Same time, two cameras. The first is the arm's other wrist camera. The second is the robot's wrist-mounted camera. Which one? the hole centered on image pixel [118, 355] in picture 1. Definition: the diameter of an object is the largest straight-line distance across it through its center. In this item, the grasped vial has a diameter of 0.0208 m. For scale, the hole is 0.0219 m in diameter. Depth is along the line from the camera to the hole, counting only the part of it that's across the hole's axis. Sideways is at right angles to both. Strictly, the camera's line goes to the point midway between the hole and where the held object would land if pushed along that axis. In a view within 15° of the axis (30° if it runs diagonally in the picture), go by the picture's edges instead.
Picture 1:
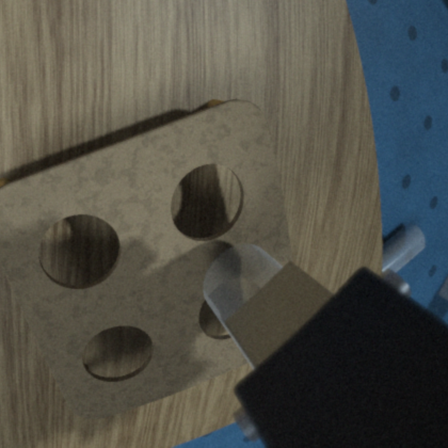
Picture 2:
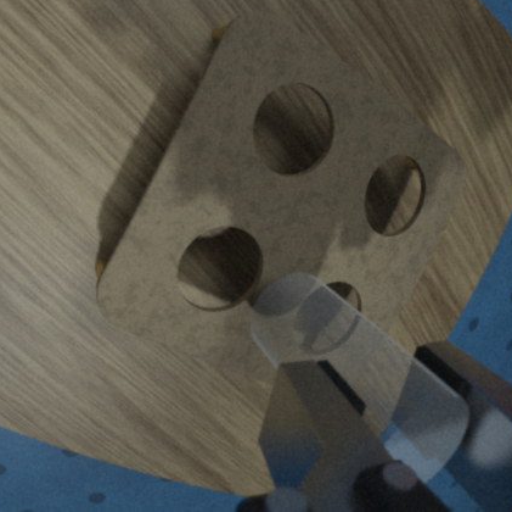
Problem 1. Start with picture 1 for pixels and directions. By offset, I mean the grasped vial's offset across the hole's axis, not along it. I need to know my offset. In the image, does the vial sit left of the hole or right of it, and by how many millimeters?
Right of it, 40 mm

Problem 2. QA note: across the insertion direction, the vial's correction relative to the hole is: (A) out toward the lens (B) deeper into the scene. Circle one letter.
B

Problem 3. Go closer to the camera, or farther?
Farther.

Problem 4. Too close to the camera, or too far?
Too close.
